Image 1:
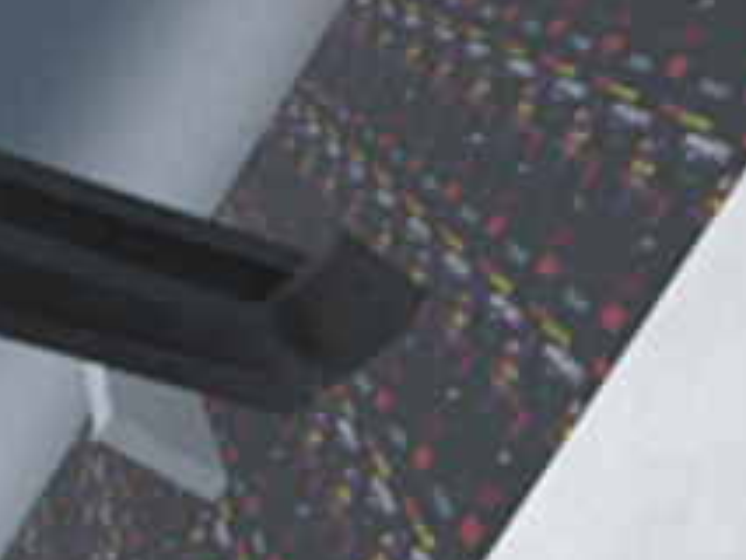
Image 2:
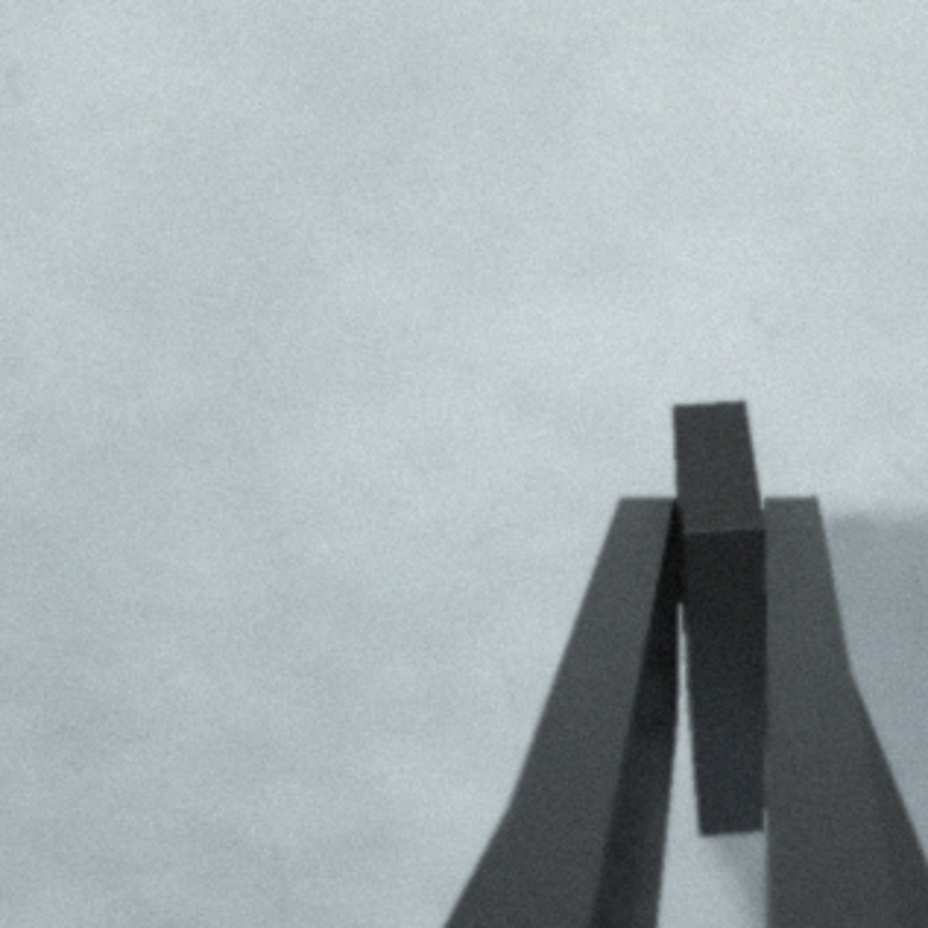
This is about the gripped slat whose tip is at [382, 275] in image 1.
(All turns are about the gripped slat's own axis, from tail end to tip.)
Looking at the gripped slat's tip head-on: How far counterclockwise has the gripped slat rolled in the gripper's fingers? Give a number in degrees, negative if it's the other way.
-5.9
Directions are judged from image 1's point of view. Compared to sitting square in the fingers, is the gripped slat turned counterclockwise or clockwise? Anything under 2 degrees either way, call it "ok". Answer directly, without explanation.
clockwise
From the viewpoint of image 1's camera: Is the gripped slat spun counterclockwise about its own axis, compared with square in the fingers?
no
